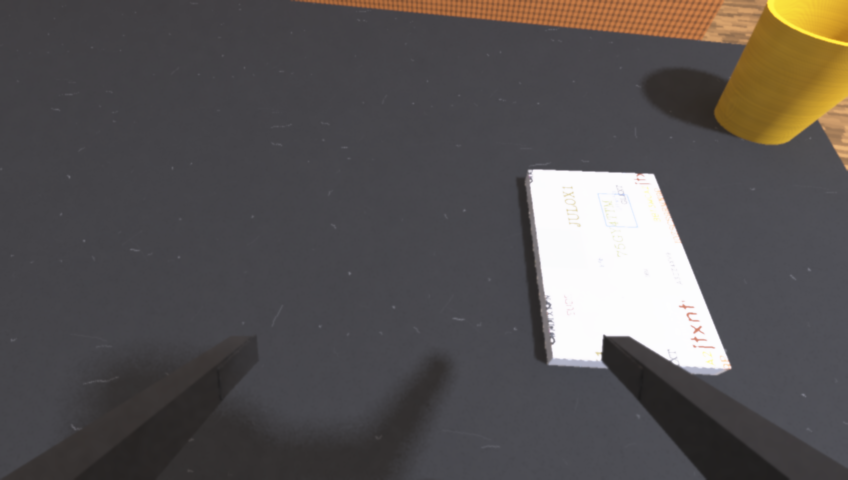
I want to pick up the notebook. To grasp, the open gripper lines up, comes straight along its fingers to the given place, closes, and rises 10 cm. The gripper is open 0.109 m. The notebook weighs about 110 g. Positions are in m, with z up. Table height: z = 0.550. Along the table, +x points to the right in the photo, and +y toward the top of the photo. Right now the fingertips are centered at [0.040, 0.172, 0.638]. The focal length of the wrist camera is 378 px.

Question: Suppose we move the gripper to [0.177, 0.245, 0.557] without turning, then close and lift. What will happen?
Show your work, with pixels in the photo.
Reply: Open fingertips: [564, 274] and [746, 273]
Their height above the table: 0.007 m
Way in: a finger hits the notebook at [569, 286].
Answer: A finger hits the notebook on the way in.
